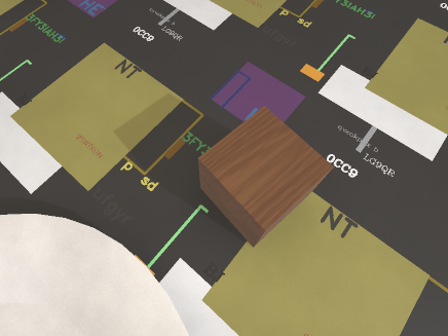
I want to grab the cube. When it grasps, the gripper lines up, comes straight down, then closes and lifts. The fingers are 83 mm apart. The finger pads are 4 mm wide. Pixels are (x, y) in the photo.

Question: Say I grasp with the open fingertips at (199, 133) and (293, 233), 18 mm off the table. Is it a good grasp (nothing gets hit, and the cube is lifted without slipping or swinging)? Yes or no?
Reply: Yes
